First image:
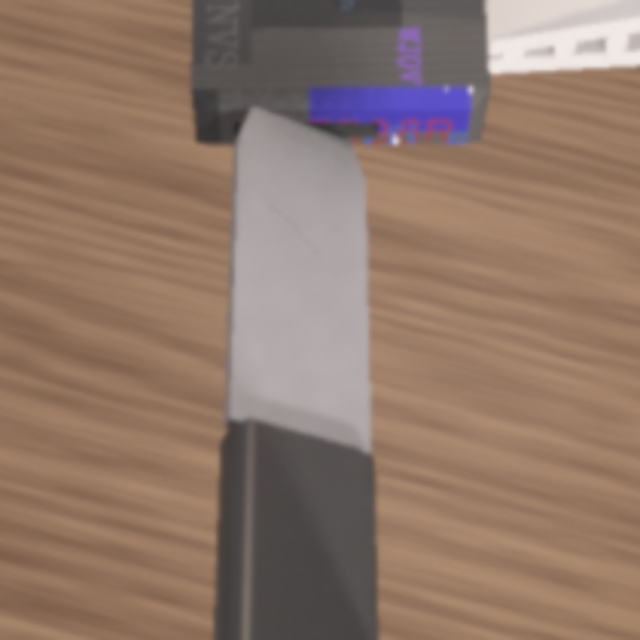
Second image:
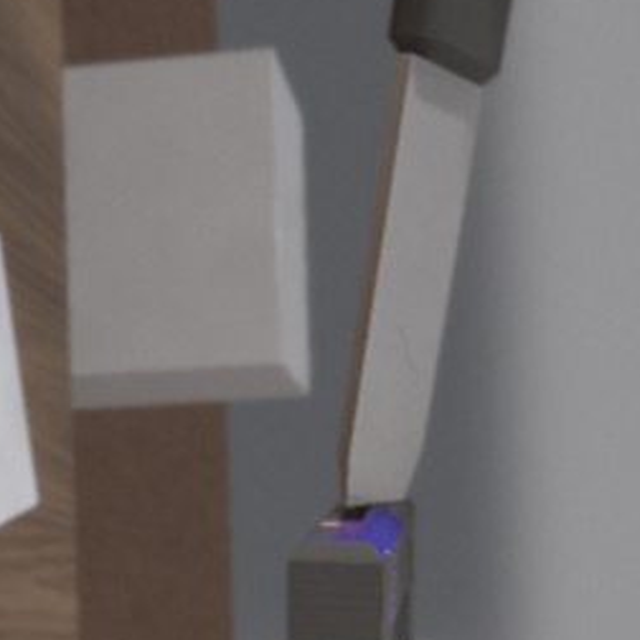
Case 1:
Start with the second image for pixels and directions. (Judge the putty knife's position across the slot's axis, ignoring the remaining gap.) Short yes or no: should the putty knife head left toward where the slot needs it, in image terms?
Yes
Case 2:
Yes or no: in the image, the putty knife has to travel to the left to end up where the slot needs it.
Yes
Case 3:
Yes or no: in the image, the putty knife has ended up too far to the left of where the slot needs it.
No
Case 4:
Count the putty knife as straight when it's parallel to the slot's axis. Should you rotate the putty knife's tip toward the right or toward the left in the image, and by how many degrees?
Toward the right, 8.6°
